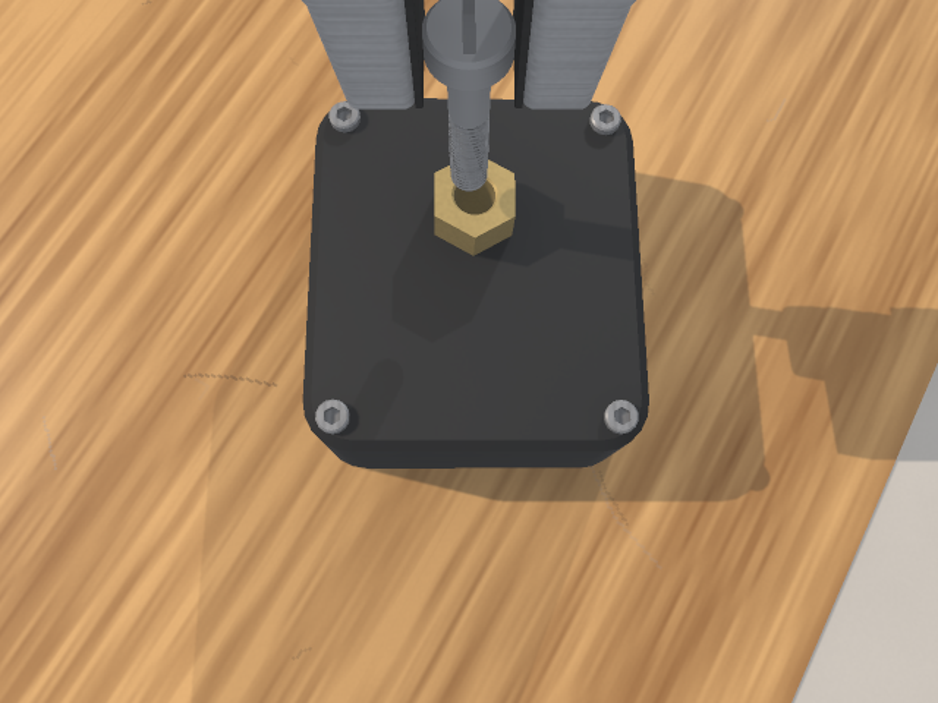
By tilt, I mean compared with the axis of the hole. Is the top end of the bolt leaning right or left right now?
Left
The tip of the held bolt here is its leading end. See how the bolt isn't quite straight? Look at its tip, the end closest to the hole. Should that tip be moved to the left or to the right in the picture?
Left
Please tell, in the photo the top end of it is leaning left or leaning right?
left
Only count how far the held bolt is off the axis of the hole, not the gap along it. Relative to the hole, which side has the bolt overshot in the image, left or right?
Left
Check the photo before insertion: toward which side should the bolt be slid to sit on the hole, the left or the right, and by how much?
The right, 1.2 mm
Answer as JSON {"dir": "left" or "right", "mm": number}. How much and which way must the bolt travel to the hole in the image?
{"dir": "right", "mm": 1.2}
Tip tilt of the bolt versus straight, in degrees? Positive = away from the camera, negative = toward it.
-3°
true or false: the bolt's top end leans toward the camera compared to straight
false
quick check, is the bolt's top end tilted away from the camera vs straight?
yes
